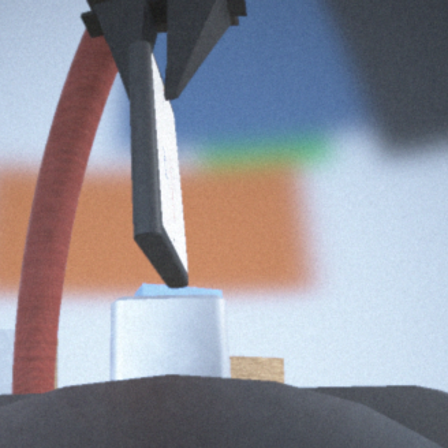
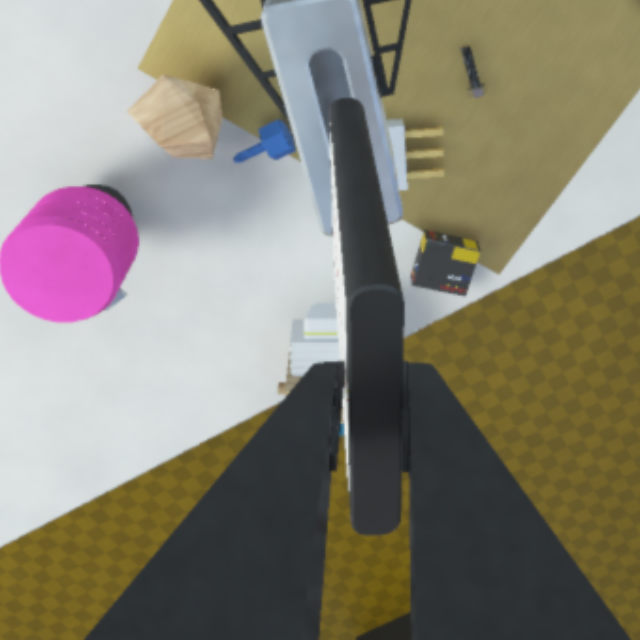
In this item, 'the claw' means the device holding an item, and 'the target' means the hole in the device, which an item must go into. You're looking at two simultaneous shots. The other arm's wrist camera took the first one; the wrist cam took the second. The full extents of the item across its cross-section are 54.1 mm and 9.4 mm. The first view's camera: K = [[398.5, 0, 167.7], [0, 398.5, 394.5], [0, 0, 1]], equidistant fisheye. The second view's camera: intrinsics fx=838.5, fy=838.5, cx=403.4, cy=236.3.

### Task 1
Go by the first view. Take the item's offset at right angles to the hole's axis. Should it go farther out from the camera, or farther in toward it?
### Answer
Farther in toward the camera, 5 mm.
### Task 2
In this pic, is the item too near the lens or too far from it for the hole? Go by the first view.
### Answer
Too far
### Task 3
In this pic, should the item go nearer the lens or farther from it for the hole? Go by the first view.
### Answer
Nearer
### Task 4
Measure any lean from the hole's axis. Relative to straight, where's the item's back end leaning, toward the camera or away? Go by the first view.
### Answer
It's leaning toward the camera.
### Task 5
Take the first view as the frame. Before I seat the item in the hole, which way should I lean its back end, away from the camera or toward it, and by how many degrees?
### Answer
Away from the camera, by 2 degrees.
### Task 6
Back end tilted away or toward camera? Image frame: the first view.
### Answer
toward
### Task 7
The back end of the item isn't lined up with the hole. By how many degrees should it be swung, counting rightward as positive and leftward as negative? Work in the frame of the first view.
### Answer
+2°
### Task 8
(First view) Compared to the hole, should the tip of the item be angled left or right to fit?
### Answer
Left.
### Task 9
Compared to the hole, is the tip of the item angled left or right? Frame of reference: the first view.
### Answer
Right.
